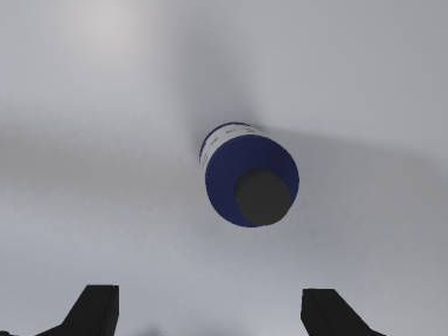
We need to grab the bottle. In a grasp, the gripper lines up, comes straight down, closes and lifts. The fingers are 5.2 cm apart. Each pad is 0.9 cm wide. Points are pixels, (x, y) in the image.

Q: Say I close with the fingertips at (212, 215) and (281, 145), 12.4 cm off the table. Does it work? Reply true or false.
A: false
